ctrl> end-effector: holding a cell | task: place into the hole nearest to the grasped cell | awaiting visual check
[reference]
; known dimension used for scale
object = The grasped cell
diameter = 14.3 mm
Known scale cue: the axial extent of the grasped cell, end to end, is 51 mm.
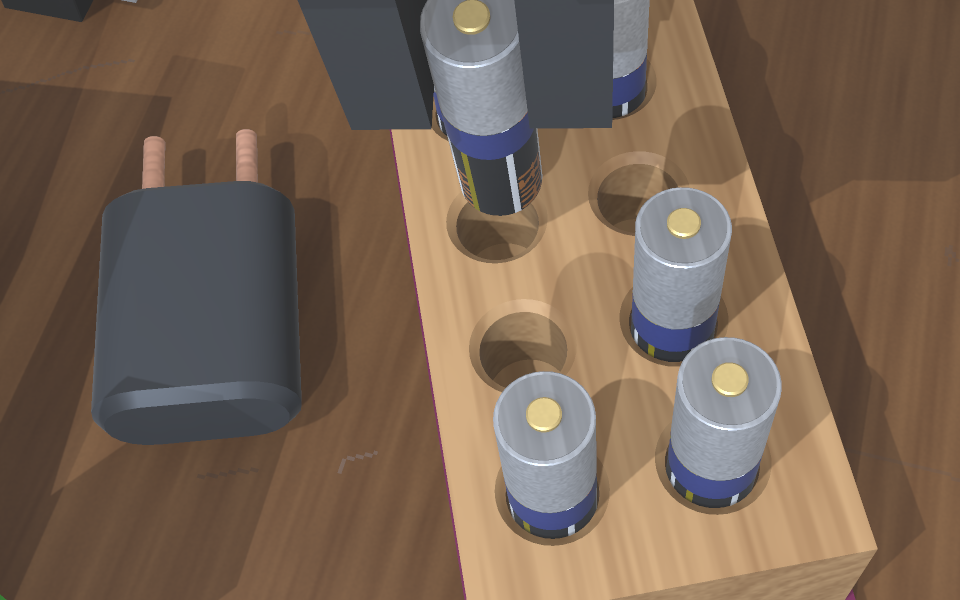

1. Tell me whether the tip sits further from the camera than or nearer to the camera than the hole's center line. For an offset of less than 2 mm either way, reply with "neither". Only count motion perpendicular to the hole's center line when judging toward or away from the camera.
neither
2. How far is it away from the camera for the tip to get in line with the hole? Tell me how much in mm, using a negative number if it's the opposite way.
-0.5
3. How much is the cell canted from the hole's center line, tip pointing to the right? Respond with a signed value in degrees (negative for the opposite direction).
1
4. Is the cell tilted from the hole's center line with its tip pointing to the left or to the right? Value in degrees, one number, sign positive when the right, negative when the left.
1
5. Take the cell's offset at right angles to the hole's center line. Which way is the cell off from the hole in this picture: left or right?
right
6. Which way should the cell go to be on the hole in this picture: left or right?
left
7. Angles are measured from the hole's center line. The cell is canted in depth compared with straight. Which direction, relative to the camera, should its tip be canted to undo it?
Toward the camera
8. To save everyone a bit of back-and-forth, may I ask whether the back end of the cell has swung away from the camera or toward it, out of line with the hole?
Toward
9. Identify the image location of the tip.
[501, 178]
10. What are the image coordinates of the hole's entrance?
[496, 219]
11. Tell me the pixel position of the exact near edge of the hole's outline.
[501, 254]
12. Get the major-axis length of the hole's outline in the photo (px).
83 px
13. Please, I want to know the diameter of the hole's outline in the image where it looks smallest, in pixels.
70 px
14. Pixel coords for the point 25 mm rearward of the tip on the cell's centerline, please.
[488, 109]
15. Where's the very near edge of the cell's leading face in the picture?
[506, 216]
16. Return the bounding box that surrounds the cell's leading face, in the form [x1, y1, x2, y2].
[460, 141, 542, 216]
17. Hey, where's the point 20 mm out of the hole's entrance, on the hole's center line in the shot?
[487, 154]
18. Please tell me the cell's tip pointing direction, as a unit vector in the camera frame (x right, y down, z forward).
[0.09, 0.33, 0.94]
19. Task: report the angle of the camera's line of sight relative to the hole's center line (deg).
33°
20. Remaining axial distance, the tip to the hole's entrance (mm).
11.8 mm
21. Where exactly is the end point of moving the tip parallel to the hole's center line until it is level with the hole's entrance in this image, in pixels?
[505, 215]
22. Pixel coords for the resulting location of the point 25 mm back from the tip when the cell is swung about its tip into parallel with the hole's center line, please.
[489, 86]
